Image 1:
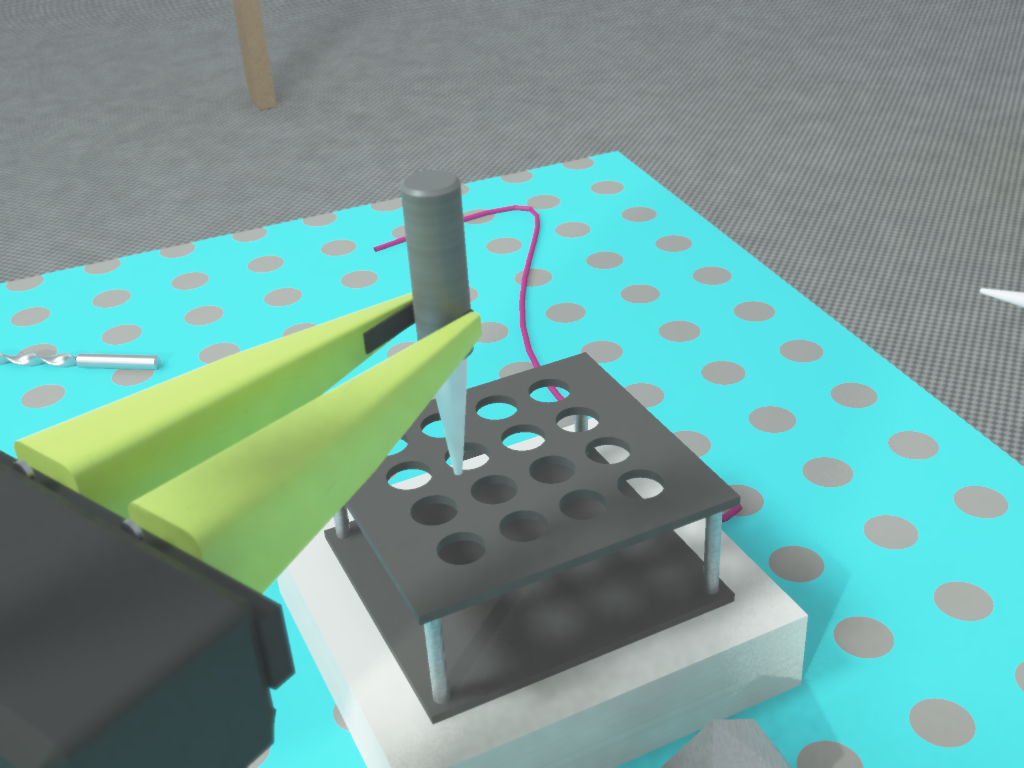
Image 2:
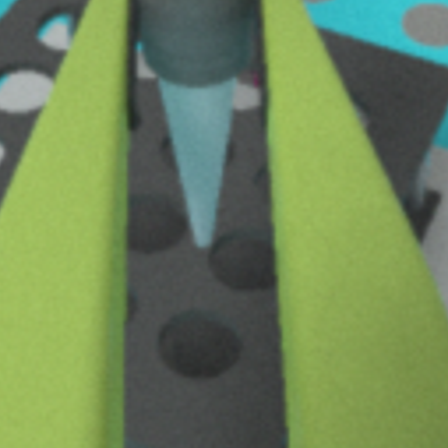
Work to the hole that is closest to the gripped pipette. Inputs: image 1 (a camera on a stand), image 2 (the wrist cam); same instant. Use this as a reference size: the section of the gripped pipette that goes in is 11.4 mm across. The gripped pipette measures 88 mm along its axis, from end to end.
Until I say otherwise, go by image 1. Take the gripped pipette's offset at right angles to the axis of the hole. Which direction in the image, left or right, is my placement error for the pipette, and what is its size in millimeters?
Right, 1.2 mm
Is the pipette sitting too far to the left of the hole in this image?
No
